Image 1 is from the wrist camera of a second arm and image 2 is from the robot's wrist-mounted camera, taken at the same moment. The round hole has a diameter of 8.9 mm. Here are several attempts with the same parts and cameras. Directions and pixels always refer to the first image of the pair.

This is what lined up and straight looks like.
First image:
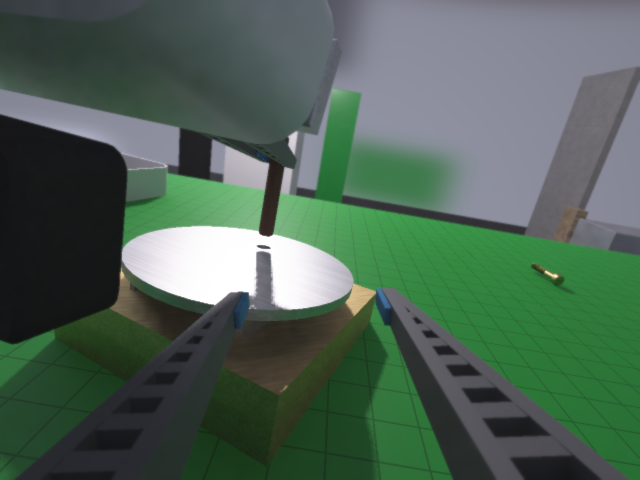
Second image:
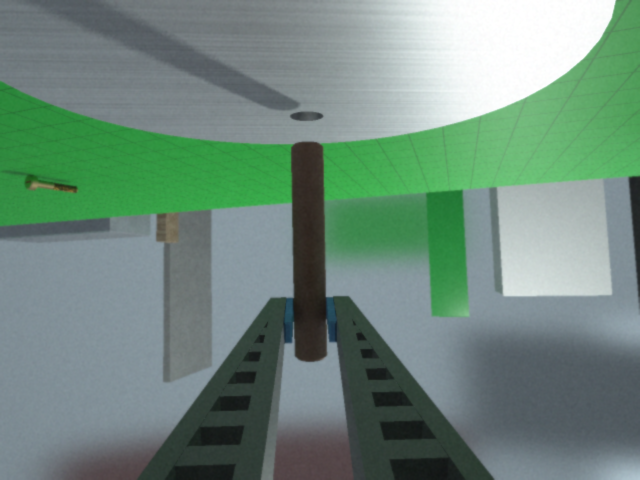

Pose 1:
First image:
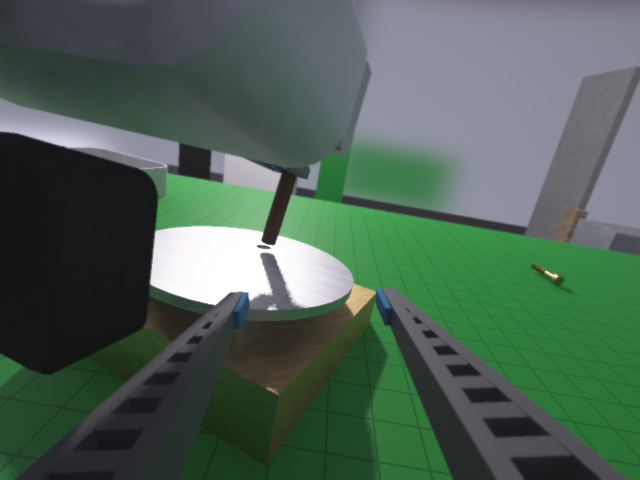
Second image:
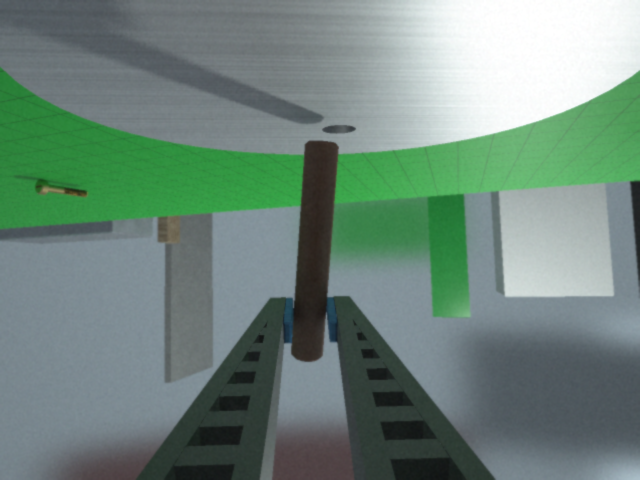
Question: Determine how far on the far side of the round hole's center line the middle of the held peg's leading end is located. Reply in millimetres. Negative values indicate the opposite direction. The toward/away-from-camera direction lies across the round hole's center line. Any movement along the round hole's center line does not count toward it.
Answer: -6.1
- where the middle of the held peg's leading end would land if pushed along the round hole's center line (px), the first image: (266, 250)

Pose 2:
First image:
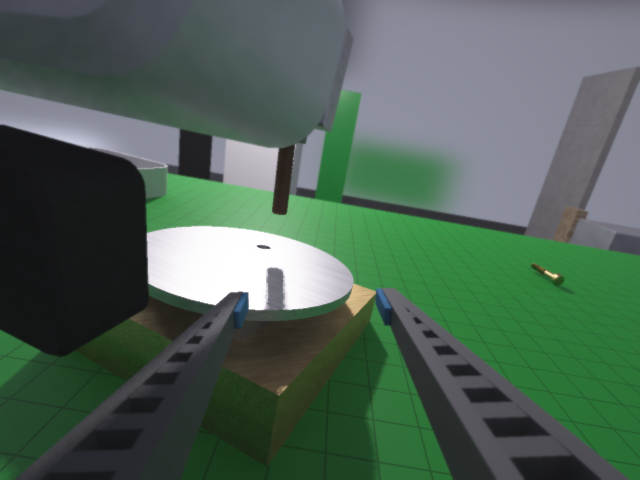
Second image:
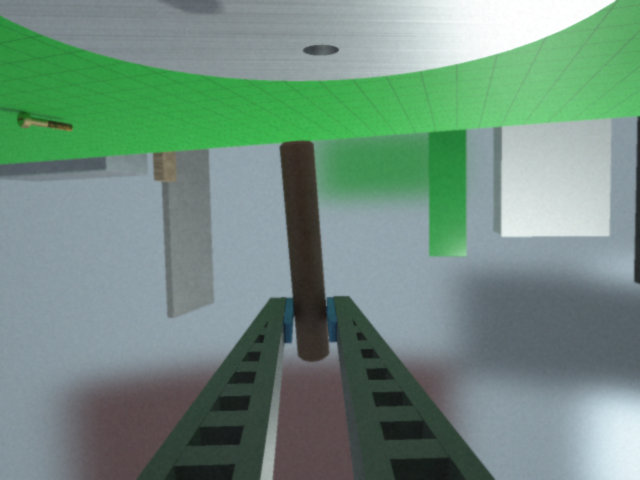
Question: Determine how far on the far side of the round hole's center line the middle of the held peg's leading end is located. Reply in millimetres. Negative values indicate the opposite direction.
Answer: -3.0
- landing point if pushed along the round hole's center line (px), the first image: (273, 250)

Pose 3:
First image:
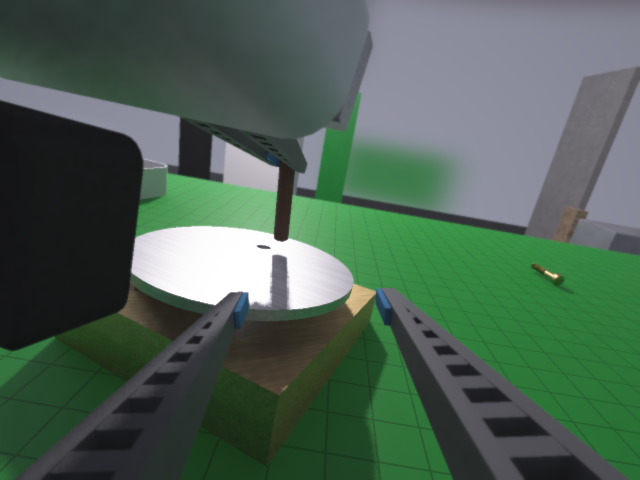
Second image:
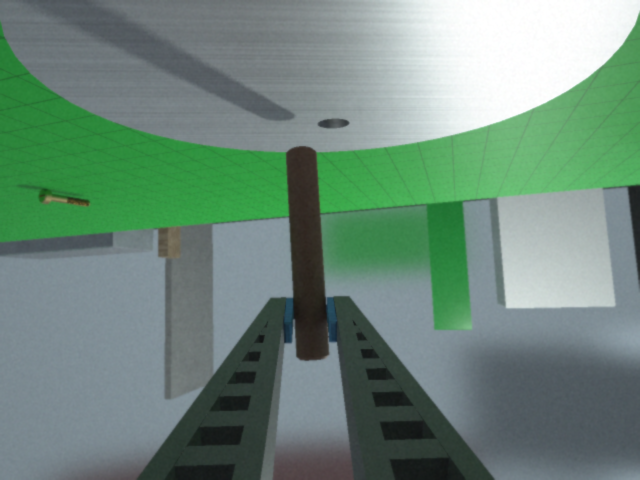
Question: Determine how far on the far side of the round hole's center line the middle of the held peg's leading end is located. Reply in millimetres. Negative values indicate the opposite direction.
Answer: -2.4
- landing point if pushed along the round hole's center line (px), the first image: (278, 250)

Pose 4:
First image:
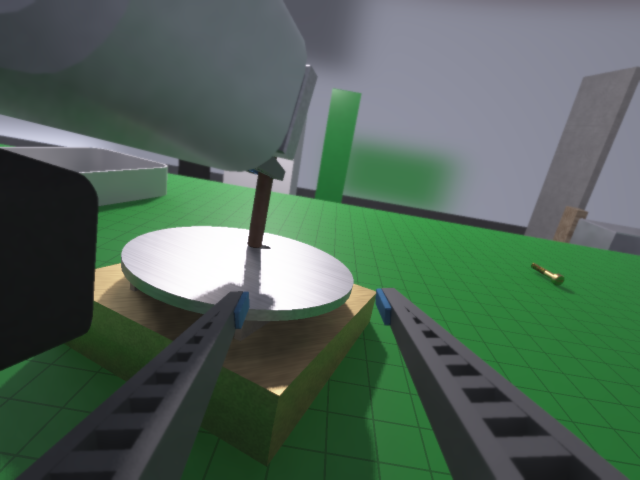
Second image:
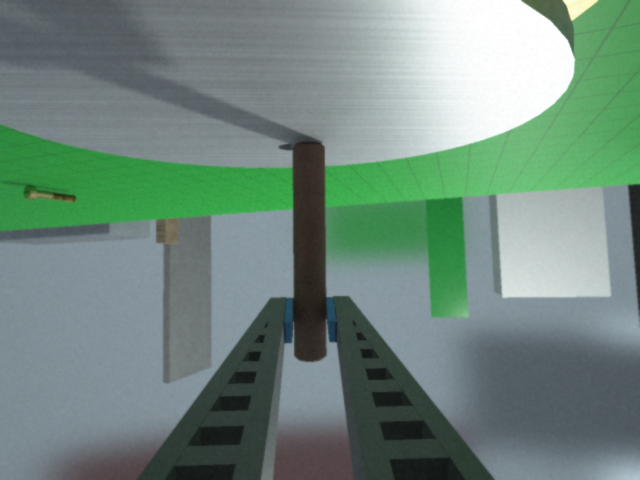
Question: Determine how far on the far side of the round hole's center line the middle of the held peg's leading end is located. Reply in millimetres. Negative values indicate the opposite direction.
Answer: -1.5
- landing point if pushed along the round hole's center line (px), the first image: (254, 246)

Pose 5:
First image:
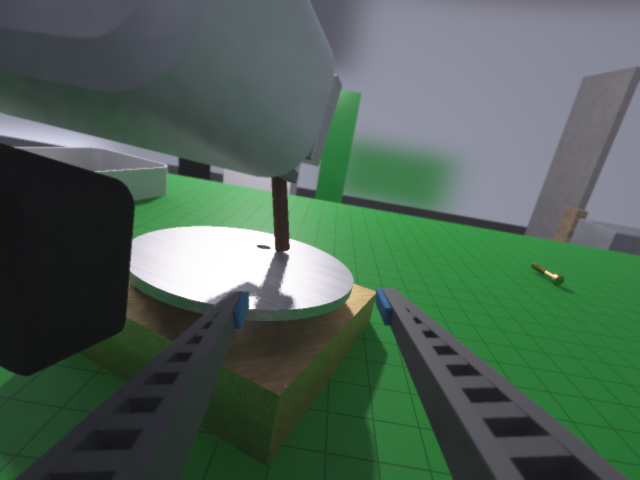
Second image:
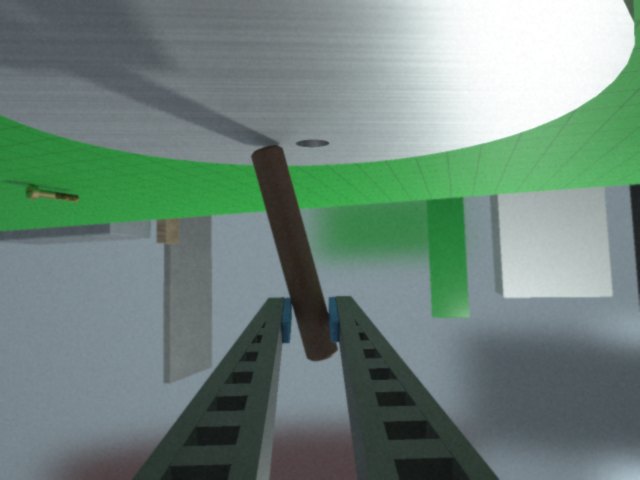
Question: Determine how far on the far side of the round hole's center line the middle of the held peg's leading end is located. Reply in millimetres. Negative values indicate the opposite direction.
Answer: -4.9
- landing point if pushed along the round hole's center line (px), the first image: (282, 252)
